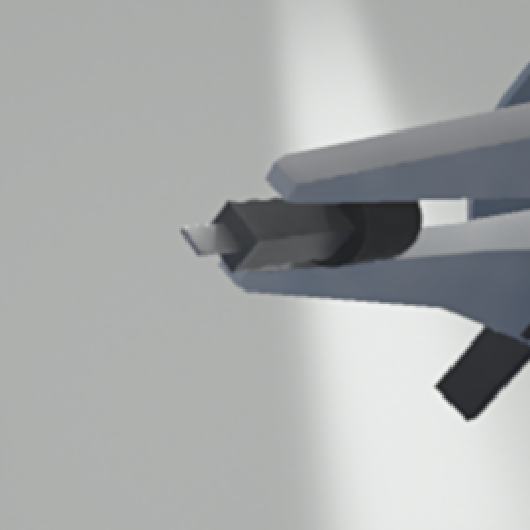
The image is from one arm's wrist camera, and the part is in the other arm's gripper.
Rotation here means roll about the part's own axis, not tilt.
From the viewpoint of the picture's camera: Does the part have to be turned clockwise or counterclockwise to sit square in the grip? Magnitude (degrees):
9° counterclockwise
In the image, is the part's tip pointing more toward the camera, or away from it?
toward
